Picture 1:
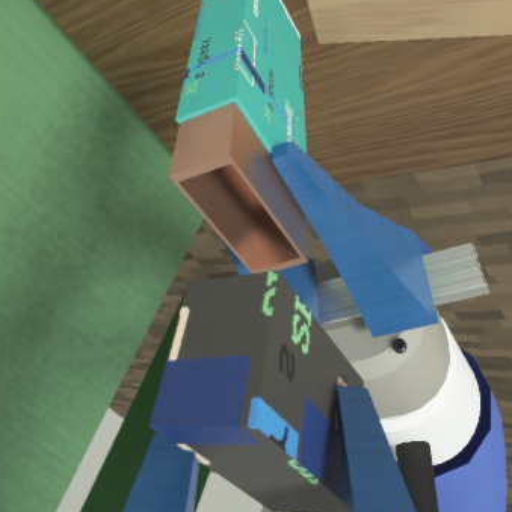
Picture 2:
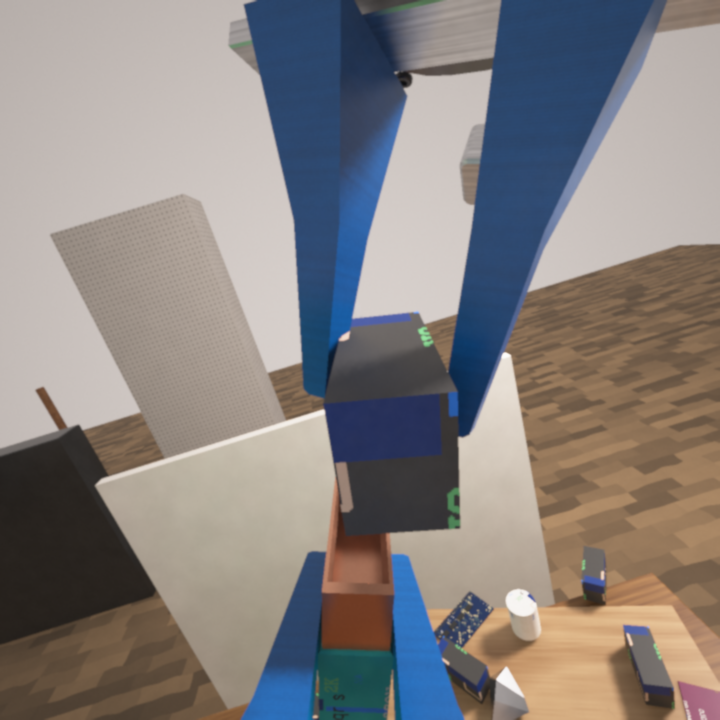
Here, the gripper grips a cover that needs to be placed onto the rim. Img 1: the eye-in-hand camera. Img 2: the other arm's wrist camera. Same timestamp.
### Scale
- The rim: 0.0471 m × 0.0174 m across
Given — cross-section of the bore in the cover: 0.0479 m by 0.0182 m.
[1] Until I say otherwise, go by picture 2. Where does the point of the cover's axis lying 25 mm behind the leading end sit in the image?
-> (385, 358)

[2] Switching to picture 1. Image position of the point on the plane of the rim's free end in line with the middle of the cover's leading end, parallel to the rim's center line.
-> (282, 231)

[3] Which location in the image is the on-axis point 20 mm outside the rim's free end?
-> (239, 287)

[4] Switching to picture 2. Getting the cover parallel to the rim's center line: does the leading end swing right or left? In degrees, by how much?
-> left, 8.4 degrees

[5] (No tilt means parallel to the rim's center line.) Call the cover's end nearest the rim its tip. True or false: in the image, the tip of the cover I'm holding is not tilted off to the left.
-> True

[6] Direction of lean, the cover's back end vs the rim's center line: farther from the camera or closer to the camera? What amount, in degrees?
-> closer, 0.8 degrees

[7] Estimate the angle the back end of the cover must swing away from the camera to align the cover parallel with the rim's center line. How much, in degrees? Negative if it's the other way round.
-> 0.8

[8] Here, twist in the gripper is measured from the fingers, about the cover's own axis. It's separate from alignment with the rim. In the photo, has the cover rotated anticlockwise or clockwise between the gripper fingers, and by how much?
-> It has rotated 26.3° anticlockwise between the fingers.

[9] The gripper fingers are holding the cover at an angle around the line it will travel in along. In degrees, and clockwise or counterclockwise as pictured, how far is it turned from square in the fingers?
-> 26.3 degrees, counterclockwise

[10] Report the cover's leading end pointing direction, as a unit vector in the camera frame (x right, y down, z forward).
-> [0.12, 0.93, 0.36]

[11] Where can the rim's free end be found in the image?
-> (359, 518)

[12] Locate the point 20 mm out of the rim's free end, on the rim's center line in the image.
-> (361, 462)

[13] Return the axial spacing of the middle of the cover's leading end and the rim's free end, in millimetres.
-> 30 mm

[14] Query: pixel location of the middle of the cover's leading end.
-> (394, 451)

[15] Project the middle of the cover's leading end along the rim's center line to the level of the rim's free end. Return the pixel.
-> (387, 541)

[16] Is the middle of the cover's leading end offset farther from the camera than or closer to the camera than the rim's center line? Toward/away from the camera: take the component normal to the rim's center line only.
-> closer

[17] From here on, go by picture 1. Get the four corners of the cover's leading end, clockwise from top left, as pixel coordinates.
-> (188, 280), (278, 269), (364, 379), (287, 382)

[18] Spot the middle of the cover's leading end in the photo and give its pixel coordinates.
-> (283, 334)

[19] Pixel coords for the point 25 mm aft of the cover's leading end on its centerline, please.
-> (267, 457)

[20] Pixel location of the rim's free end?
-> (243, 222)
